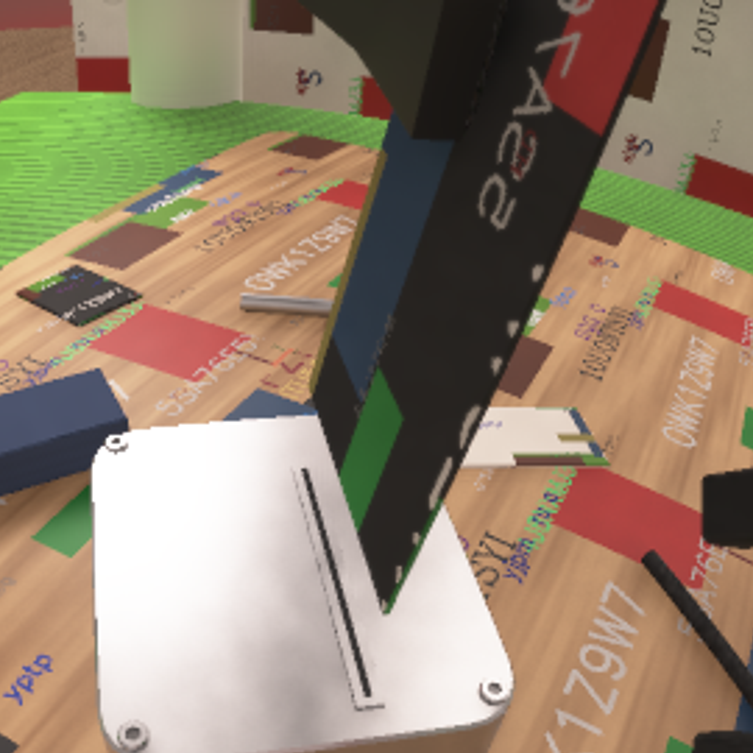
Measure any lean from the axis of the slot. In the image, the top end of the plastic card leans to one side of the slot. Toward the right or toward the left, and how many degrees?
Toward the right, 11°
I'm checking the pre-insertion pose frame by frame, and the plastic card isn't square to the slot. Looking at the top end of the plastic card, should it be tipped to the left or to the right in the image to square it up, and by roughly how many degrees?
To the left, about 11°
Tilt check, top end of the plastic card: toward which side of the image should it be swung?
Left
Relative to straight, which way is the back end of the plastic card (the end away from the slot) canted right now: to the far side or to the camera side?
Far side
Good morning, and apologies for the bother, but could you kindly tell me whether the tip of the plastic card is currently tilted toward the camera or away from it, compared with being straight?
Toward
